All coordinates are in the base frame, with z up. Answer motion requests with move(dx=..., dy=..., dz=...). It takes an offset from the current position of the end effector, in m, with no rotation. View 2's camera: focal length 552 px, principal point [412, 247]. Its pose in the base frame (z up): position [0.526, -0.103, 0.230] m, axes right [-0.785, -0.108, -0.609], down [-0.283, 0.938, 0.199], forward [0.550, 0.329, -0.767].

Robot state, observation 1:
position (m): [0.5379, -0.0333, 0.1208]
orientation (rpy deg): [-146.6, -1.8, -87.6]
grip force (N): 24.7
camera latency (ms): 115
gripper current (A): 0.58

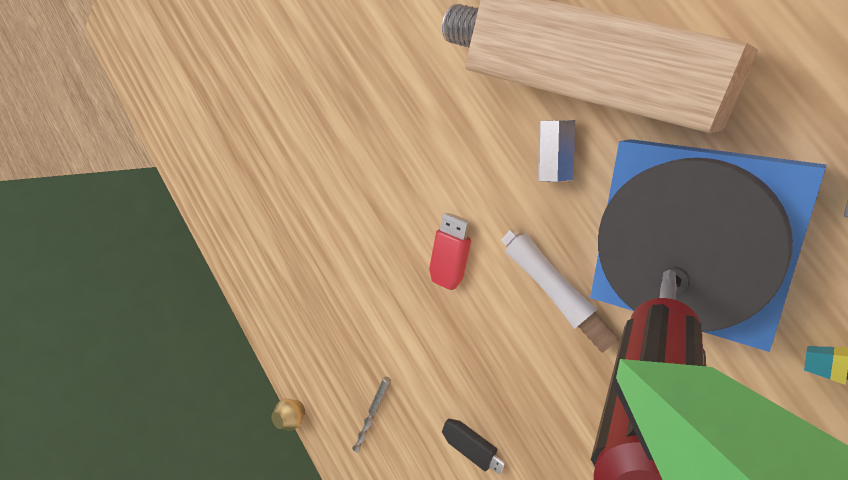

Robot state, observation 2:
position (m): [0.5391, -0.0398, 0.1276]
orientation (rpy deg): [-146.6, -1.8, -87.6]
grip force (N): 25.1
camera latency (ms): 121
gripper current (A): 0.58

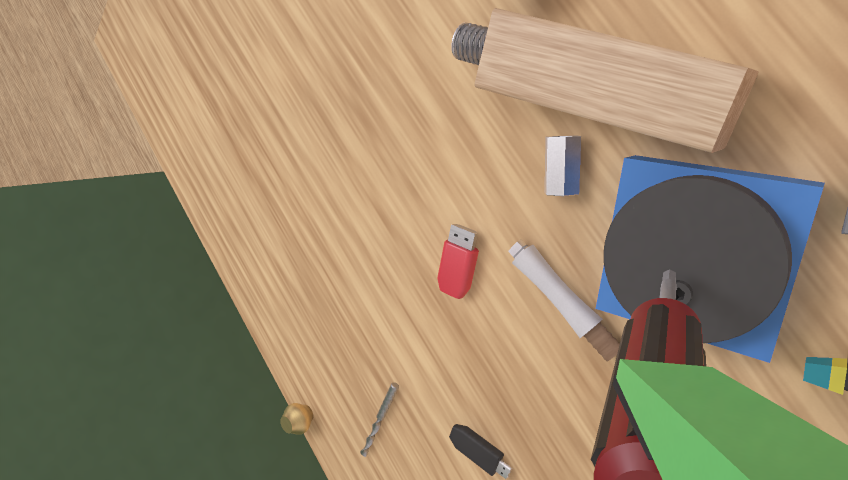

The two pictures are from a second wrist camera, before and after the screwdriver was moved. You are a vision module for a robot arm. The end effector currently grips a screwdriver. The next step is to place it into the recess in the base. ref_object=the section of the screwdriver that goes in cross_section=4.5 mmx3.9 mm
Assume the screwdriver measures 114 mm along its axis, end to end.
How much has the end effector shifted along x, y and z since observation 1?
[0.0012, -0.0065, 0.0068]
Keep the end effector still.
move(dx=0.0000, dy=0.0000, dz=0.0000)
